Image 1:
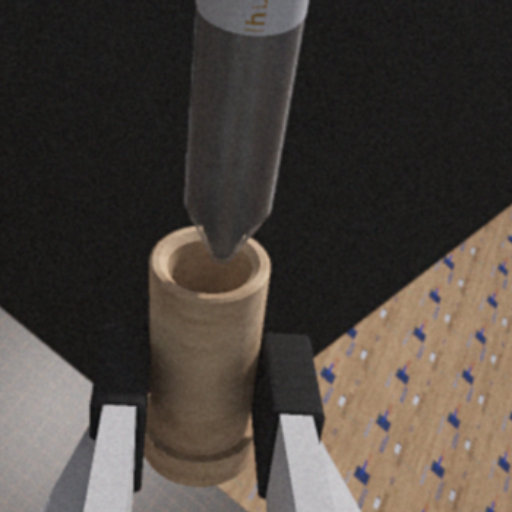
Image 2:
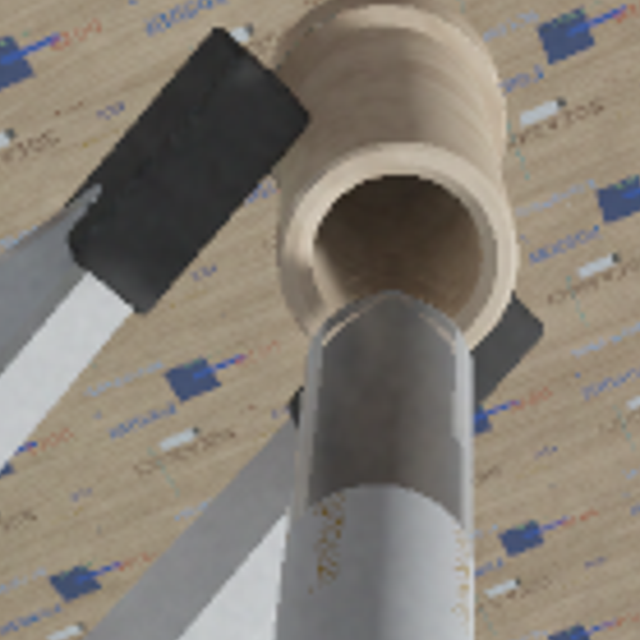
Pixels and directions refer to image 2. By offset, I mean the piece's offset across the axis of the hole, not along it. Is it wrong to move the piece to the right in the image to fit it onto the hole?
No
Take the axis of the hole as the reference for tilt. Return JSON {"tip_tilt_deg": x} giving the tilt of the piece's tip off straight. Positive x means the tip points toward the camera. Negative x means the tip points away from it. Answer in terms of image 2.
{"tip_tilt_deg": 5.1}
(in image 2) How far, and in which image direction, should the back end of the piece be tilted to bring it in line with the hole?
3.8° to the right
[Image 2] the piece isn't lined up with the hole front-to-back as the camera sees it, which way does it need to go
forward, toward the camera
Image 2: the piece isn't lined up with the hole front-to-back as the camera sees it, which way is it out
back, away from the camera
